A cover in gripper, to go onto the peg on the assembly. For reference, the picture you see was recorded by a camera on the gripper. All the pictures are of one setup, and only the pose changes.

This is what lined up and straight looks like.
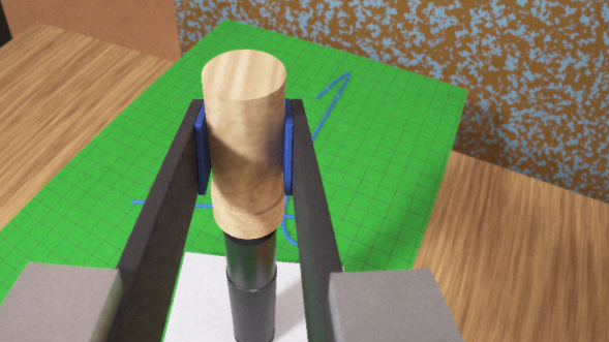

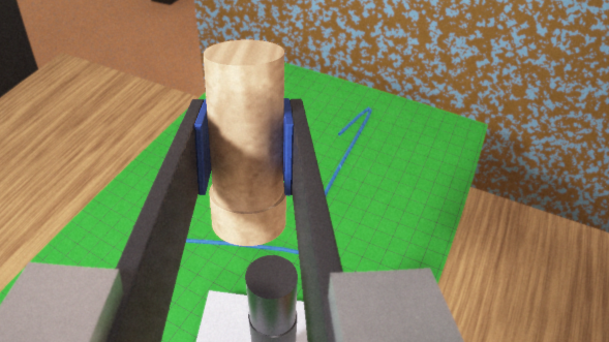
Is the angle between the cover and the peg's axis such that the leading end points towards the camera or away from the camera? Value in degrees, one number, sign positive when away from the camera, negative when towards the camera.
-13
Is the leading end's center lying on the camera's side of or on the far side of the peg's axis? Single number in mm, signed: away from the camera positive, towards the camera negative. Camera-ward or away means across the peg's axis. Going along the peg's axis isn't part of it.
+3
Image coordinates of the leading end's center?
(248, 222)
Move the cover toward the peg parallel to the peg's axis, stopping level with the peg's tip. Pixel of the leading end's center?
(253, 271)

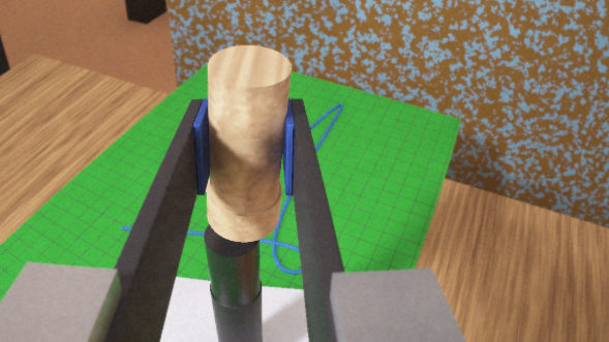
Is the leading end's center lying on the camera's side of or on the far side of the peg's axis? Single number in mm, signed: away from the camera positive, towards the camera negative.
+1
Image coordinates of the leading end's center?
(243, 215)
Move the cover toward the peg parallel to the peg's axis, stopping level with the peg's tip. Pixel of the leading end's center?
(244, 233)

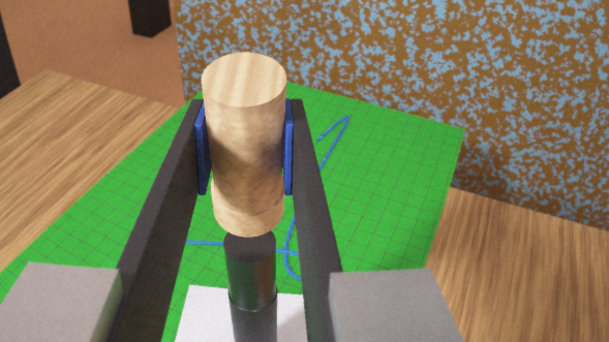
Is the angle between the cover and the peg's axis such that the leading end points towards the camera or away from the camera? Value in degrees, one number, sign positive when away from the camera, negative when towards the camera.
+10
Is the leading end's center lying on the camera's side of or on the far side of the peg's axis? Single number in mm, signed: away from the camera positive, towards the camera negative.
0
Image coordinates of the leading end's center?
(248, 207)
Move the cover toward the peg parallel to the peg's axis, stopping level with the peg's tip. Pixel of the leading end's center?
(250, 242)

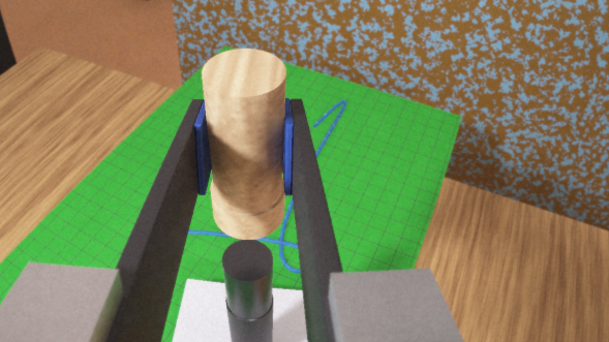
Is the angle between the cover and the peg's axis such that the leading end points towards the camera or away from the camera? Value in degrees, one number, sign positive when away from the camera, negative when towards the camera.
0
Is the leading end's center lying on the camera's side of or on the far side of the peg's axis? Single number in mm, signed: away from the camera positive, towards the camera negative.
+2
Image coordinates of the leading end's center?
(248, 211)
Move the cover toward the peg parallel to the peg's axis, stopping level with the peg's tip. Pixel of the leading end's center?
(250, 255)

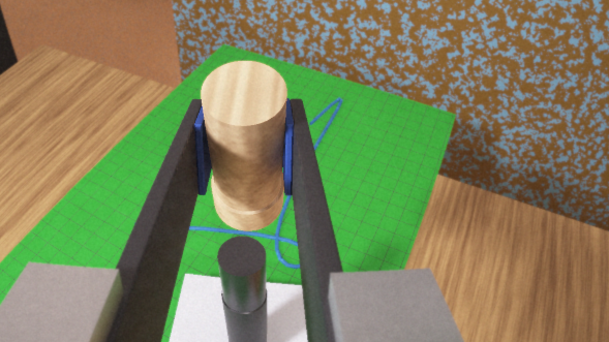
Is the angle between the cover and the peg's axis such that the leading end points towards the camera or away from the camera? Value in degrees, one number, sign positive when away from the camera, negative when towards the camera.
+11
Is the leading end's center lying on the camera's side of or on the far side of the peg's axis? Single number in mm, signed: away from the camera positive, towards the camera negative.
+2
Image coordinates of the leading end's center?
(248, 200)
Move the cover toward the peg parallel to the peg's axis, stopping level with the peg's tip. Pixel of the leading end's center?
(250, 251)

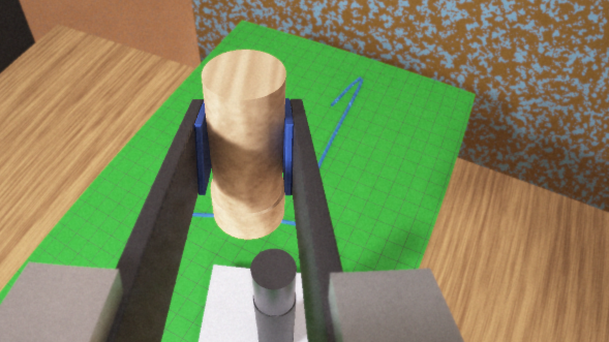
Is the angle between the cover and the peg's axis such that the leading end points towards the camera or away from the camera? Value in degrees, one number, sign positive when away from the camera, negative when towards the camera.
-5
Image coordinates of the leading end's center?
(248, 210)
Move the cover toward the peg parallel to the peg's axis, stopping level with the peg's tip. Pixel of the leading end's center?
(255, 269)

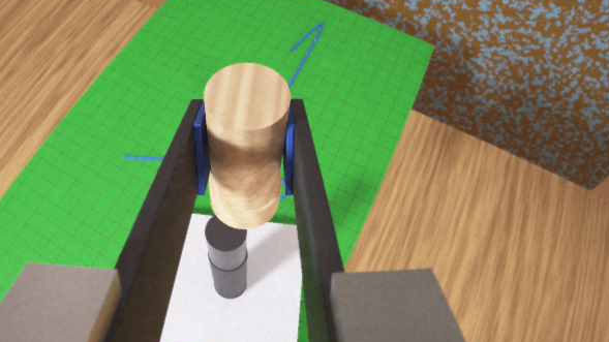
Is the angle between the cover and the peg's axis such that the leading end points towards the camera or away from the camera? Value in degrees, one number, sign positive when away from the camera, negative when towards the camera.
-3
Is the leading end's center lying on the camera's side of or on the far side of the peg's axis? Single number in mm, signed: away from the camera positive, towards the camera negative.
-8
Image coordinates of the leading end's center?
(244, 198)
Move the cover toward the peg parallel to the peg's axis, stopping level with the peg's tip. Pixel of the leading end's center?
(243, 246)
